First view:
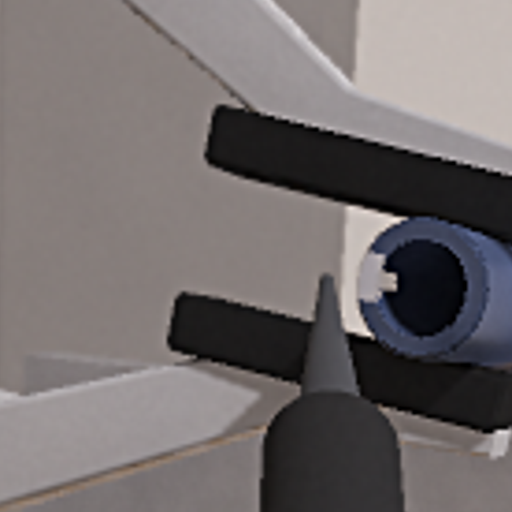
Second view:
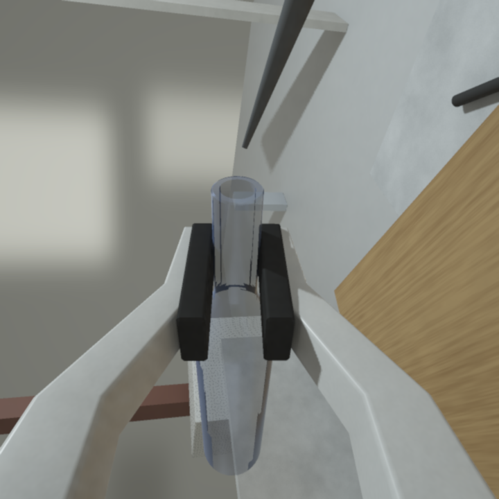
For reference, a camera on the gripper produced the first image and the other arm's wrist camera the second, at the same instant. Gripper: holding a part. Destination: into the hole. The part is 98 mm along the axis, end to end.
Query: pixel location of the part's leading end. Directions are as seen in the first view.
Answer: [326, 280]

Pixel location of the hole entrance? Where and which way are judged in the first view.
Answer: [420, 288]

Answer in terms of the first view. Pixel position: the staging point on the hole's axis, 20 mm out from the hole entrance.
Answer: [359, 275]

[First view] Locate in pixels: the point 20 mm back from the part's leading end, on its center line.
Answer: [329, 383]

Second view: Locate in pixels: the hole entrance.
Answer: [237, 188]

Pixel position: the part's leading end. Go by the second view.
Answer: [244, 148]

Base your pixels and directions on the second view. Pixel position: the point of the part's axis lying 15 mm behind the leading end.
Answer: [273, 68]

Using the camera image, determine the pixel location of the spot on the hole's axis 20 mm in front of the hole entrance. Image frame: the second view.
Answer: [239, 98]

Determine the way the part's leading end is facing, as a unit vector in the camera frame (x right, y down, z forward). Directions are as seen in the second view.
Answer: [-0.36, 0.89, 0.28]

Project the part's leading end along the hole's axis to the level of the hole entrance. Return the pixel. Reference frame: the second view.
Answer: [242, 201]

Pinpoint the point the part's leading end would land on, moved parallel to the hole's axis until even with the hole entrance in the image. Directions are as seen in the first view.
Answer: [366, 287]

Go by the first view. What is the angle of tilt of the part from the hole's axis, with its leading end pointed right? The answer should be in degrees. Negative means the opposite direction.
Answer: -15

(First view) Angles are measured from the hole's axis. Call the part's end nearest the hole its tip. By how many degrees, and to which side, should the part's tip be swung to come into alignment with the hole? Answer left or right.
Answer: 15 degrees, right

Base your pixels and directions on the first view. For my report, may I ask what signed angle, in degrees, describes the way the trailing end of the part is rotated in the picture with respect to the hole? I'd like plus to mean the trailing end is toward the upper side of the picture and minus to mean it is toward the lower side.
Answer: -24°

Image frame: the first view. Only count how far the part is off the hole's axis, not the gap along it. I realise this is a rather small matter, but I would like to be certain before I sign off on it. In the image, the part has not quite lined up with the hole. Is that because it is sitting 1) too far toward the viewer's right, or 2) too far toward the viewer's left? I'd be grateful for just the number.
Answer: 2

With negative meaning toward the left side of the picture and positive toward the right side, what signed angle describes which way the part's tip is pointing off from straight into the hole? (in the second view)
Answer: -19°

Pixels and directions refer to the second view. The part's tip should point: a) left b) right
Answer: b

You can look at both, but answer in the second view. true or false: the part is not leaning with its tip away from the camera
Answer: true

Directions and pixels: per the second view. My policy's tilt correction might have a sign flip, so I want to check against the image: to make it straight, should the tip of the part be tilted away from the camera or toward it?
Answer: The tip should be tilted away from the camera.
